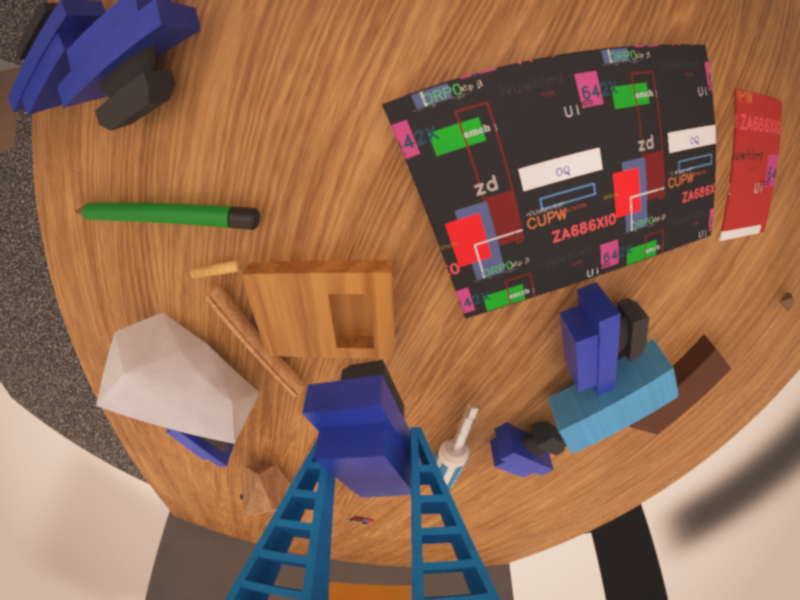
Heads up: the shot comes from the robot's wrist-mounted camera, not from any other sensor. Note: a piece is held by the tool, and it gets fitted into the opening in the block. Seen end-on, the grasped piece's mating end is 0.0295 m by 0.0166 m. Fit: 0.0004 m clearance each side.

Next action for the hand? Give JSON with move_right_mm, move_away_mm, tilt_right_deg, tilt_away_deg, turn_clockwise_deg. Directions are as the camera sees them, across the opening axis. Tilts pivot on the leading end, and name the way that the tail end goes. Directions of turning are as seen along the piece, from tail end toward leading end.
{"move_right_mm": -12.6, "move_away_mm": -11.3, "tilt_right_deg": -1, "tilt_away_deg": -4, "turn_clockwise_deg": 15}

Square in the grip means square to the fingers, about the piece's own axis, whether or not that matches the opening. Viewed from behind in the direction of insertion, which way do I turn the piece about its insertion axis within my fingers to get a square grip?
Clockwise

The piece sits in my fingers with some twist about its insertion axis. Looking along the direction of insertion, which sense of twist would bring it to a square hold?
Clockwise

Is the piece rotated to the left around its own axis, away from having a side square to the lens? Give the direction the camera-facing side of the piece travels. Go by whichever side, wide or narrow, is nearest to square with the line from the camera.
yes
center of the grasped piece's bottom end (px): (375, 379)
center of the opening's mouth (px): (352, 322)
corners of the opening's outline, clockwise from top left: (327, 293), (370, 293), (374, 348), (336, 347)
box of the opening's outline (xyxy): [327, 293, 374, 348]
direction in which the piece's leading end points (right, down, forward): [0.00, -0.64, 0.77]
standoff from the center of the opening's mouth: 19.9 mm
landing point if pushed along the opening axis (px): (378, 345)
